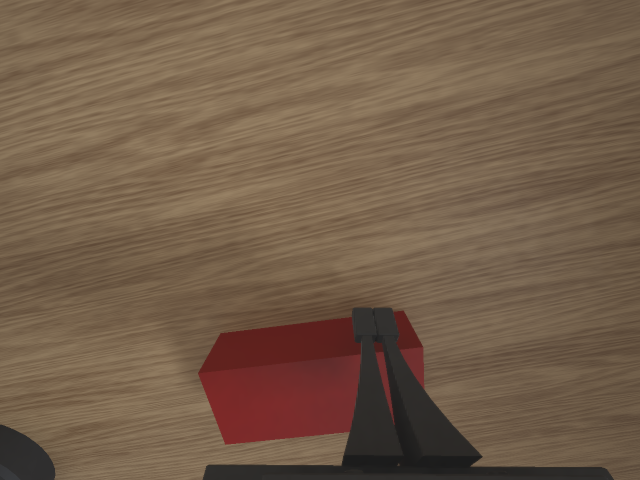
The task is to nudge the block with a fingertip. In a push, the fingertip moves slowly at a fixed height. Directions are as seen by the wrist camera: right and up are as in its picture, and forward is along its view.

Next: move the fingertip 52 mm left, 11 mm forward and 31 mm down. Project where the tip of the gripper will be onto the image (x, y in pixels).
(269, 365)

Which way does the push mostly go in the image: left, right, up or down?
left

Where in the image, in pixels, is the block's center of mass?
(316, 376)

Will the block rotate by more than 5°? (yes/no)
yes

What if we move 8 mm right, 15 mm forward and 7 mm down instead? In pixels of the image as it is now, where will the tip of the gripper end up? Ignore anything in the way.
(380, 316)

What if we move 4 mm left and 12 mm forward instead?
(358, 305)

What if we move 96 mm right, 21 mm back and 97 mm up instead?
(618, 86)
